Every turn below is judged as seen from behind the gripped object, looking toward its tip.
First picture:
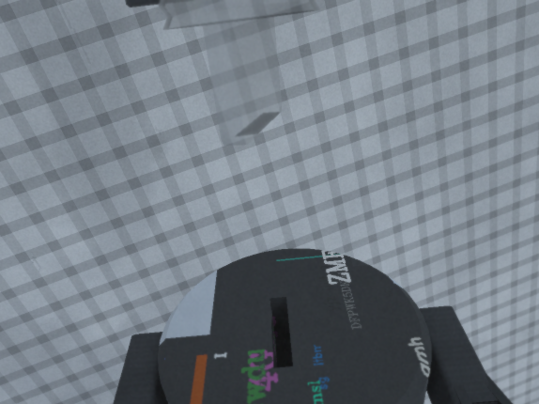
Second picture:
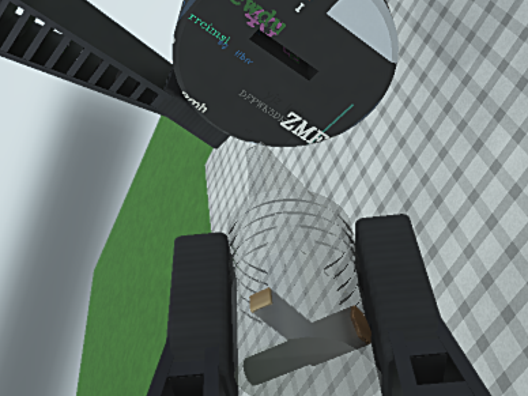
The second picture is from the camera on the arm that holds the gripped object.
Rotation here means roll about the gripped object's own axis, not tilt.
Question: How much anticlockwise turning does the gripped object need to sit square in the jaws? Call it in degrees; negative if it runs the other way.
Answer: -28
